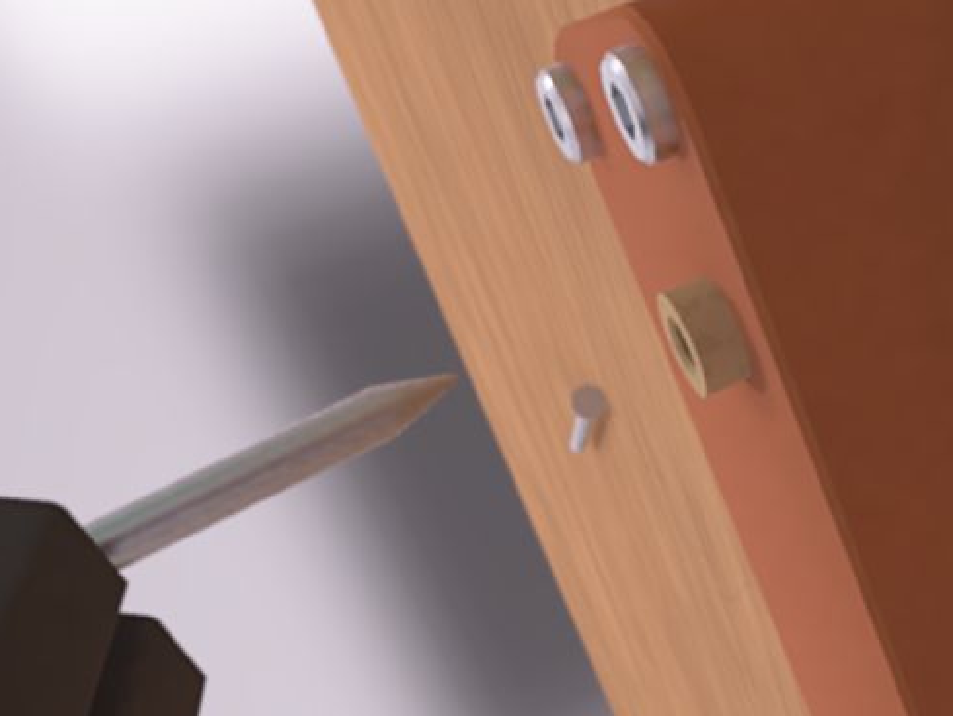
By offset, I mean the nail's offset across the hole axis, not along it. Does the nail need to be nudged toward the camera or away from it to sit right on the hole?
Away from it
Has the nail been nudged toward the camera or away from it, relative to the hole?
Toward it
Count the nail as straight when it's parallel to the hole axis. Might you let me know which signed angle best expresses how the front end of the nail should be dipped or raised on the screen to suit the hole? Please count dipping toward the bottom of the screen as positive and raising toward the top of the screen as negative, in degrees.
+4°
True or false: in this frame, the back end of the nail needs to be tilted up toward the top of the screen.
True
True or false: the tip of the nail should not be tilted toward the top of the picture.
True
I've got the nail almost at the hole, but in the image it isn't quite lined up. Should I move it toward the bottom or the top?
bottom
